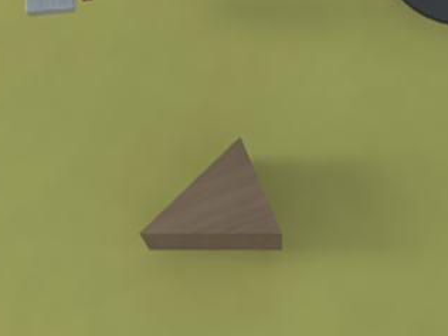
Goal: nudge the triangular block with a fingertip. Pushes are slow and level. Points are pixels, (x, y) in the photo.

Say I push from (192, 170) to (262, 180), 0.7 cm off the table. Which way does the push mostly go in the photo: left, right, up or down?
right

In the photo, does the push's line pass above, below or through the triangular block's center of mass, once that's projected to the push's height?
Above it

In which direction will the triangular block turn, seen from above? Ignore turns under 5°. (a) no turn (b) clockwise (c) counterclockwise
b
